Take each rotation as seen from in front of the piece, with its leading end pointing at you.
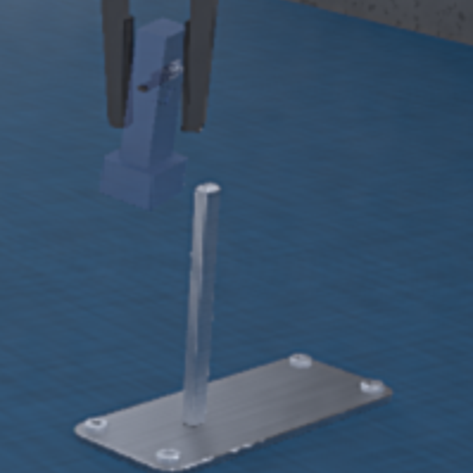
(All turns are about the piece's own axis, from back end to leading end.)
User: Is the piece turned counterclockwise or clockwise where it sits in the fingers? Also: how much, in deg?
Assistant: 20 deg counterclockwise
